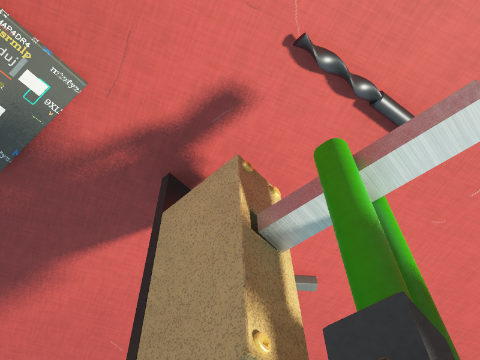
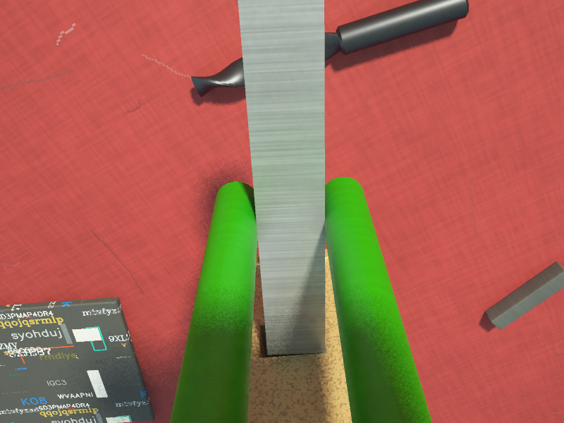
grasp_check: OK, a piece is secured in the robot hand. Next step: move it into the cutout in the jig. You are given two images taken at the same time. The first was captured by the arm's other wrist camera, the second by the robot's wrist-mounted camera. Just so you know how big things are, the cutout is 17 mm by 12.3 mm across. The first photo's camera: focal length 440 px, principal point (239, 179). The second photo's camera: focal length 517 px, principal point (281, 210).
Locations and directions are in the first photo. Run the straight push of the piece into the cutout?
Not yet. Swing the piece's tail end 3 degrees toward the top of the picture, pivoting on its leading end. Shift the piece 2 mm toward the top of the picture. Then guide it straight in.
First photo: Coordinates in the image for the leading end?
(269, 233)
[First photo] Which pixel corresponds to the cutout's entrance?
(265, 230)
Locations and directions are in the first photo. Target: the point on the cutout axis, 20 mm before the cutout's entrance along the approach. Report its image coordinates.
(305, 202)
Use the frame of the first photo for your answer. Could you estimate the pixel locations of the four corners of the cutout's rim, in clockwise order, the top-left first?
(250, 208), (277, 231), (280, 252), (252, 228)
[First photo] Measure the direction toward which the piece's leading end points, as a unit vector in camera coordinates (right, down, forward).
[-0.78, 0.52, 0.36]
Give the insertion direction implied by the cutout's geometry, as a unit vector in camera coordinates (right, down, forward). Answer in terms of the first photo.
[-0.74, 0.56, 0.37]
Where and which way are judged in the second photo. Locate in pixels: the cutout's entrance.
(290, 337)
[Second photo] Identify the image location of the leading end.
(295, 339)
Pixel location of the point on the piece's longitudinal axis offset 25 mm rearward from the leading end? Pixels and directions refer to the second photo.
(292, 264)
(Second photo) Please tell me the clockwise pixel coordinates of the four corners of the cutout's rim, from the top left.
(259, 323), (320, 319), (323, 351), (258, 356)
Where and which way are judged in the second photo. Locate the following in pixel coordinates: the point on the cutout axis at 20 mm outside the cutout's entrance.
(283, 277)
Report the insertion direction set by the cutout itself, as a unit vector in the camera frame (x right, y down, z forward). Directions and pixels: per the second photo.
[0.10, 0.86, 0.50]
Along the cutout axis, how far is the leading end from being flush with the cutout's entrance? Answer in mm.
1 mm
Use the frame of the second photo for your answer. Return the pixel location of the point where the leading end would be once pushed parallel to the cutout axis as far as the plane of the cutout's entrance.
(296, 341)
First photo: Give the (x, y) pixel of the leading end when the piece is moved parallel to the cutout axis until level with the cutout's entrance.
(267, 234)
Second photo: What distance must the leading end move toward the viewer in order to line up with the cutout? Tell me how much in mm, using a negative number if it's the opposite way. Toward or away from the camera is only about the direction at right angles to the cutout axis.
-2
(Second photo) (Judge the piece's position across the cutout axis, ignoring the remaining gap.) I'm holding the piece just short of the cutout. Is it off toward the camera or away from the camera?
It's off toward the camera.
